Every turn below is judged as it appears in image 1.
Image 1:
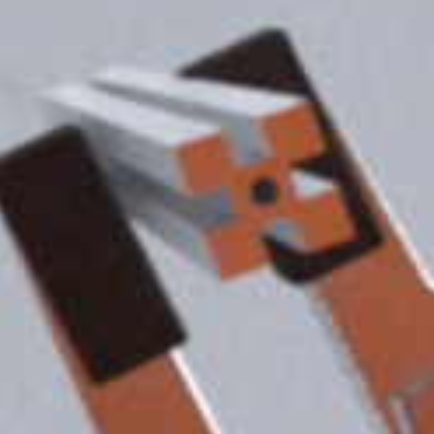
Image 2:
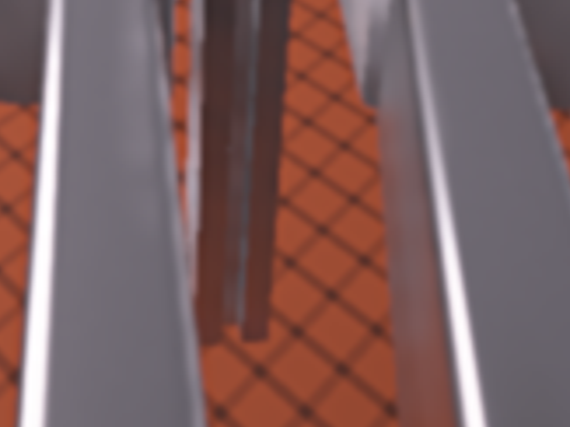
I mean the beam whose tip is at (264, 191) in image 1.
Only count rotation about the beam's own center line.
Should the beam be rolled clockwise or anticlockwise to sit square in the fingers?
Anticlockwise

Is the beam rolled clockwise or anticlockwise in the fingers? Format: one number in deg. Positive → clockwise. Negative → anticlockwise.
7
